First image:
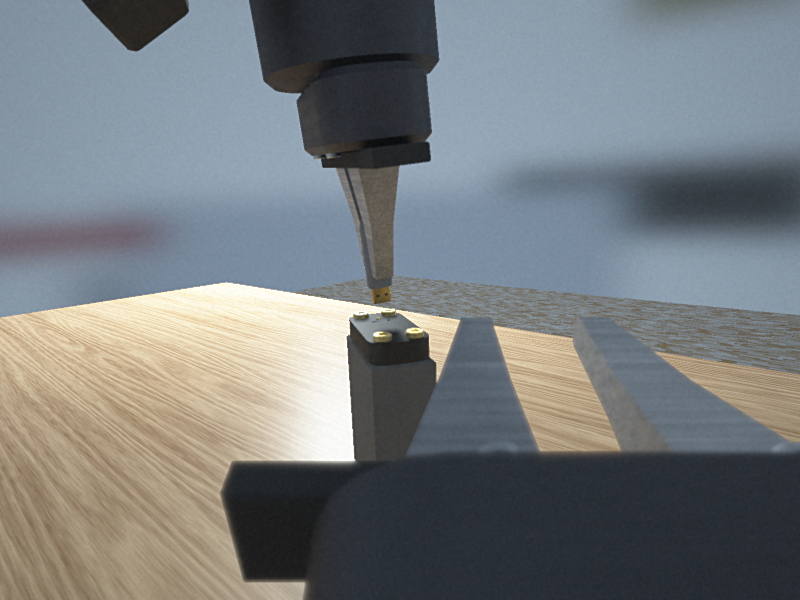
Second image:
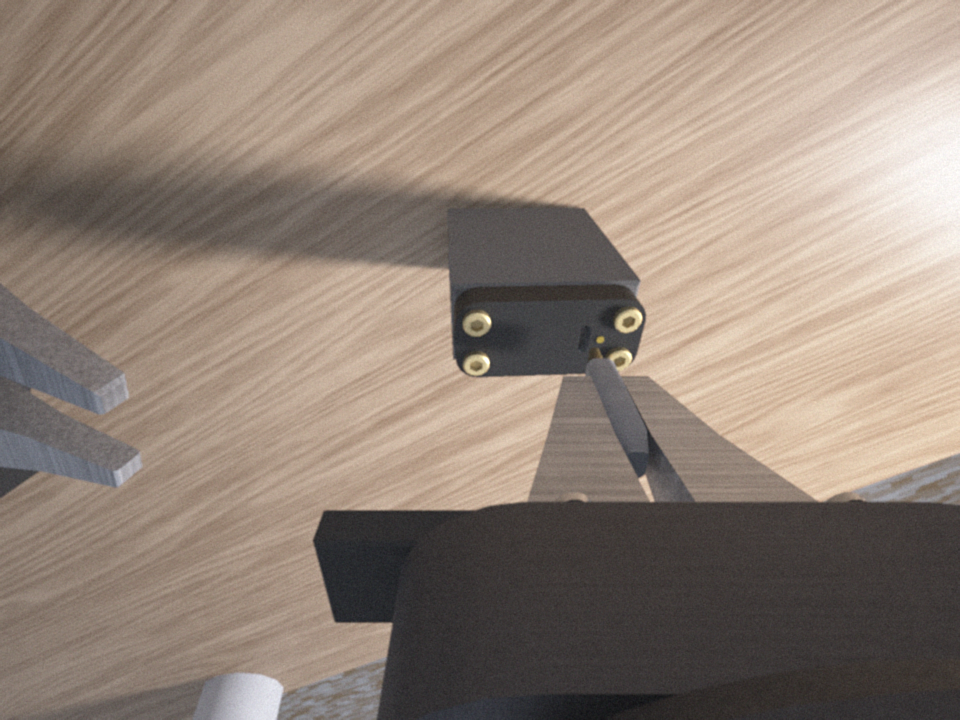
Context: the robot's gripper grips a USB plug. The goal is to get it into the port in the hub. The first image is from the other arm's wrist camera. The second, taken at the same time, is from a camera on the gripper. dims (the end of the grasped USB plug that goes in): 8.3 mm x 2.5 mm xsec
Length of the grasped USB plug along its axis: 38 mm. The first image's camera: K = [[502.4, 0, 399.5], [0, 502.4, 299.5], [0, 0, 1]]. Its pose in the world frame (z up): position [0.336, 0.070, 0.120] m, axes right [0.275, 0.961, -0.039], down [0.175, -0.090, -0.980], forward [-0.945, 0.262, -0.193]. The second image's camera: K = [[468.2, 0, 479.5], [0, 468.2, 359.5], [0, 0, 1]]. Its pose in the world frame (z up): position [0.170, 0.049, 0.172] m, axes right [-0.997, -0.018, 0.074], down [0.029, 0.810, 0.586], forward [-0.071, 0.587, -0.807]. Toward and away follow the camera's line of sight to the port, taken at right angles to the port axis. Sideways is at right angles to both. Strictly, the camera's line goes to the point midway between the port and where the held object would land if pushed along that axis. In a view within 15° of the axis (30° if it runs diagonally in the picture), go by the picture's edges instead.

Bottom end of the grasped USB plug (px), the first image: [382, 302]
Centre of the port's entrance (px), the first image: [380, 320]
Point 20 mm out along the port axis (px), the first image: [378, 274]
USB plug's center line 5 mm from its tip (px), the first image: [380, 290]
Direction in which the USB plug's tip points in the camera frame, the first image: [0.12, 0.95, 0.29]
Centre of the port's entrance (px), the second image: [584, 339]
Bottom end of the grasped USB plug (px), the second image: [592, 361]
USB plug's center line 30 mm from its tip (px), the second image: [623, 437]
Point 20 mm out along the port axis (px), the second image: [606, 387]
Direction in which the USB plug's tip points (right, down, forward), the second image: [0.00, -0.50, 0.87]
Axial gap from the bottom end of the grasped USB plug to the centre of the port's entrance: 8.1 mm
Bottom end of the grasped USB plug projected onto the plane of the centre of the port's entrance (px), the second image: [584, 343]
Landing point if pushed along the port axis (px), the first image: [383, 320]

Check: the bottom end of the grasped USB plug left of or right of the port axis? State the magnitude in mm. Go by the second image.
Left, 0.5 mm

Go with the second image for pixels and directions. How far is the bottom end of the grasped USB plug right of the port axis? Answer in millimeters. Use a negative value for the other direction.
-0.5

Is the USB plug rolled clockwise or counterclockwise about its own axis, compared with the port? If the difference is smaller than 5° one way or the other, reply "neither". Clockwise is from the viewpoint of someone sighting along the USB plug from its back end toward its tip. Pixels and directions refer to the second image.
neither

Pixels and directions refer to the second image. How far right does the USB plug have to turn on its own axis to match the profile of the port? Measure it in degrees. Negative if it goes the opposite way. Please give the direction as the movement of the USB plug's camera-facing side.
+1

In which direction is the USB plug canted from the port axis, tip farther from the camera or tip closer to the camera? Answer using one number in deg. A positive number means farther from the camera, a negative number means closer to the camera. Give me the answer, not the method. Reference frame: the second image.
+7

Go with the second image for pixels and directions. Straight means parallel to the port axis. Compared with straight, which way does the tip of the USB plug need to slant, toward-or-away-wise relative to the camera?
Toward the camera

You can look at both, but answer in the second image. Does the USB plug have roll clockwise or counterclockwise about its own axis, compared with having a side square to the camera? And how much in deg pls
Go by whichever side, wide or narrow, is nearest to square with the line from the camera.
Clockwise, 26°

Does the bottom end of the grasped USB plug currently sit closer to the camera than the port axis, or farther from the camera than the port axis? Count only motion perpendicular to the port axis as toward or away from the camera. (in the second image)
Farther

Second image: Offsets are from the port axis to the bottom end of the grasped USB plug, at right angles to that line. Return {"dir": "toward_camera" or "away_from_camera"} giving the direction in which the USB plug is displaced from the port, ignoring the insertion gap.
{"dir": "away_from_camera"}

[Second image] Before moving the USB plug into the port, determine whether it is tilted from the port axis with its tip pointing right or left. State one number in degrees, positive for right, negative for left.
+1

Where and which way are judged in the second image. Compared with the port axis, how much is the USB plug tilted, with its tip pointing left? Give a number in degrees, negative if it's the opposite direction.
-1
